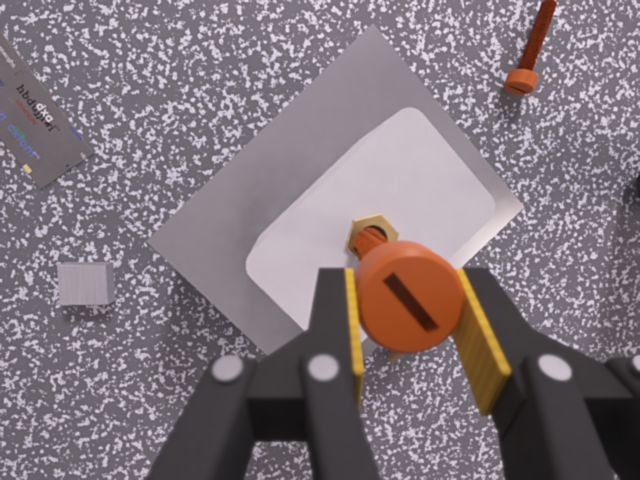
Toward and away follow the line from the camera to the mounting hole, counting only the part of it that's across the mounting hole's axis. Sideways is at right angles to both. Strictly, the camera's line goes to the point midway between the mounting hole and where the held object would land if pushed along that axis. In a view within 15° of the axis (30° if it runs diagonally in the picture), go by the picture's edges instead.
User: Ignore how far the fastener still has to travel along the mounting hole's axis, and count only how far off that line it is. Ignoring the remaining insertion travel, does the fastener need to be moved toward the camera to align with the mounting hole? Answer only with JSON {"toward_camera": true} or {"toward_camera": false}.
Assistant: {"toward_camera": false}

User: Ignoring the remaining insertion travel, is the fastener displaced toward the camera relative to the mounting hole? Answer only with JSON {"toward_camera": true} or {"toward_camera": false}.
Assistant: {"toward_camera": true}

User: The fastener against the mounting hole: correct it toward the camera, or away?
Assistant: away

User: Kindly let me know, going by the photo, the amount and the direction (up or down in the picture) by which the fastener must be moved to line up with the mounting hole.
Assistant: Up, 1.6 mm

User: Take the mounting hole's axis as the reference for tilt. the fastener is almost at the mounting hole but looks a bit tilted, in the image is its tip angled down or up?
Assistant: its tip is angled up.

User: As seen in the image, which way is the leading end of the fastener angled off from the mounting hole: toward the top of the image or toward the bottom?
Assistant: top

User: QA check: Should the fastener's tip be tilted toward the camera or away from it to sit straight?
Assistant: The tip should be tilted 4° toward the camera.

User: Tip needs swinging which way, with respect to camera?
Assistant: Toward the camera.
